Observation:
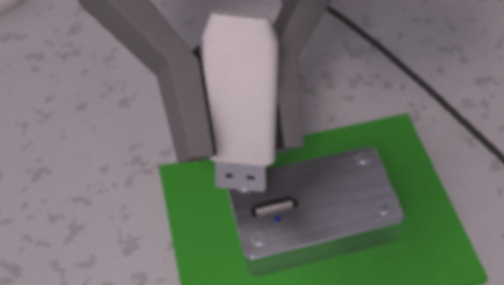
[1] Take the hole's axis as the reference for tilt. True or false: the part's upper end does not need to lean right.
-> true
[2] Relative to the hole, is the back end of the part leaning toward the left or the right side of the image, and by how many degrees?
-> Toward the right side, 10 degrees
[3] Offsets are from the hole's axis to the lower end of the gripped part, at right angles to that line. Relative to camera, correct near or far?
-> Near
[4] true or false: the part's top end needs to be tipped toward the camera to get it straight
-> true
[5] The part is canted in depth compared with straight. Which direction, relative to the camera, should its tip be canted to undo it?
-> Away from the camera
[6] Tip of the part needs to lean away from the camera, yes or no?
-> Yes
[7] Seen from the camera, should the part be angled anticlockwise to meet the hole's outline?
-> Yes
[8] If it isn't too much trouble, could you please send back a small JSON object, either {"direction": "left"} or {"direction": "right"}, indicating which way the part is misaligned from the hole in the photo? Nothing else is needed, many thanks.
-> {"direction": "left"}
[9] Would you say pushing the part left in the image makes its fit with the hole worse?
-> Yes
